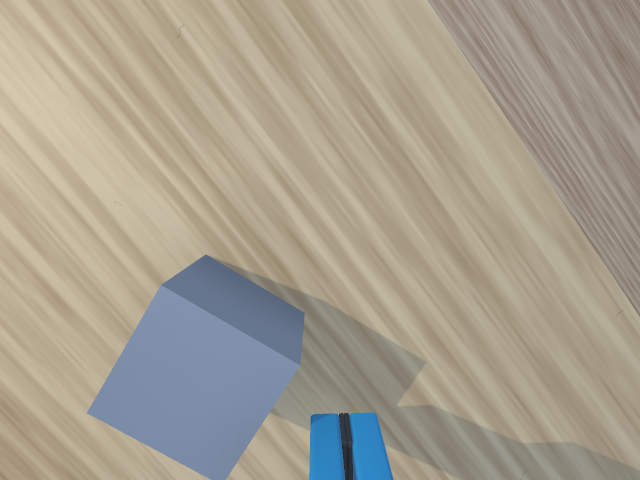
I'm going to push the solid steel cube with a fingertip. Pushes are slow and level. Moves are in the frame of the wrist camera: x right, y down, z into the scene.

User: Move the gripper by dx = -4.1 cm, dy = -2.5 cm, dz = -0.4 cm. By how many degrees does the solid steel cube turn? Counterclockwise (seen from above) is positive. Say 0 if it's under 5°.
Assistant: 0

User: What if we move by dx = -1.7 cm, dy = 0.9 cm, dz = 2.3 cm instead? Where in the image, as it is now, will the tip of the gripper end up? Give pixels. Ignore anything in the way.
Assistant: (306, 427)

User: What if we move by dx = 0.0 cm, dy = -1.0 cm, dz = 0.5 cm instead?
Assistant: (343, 406)
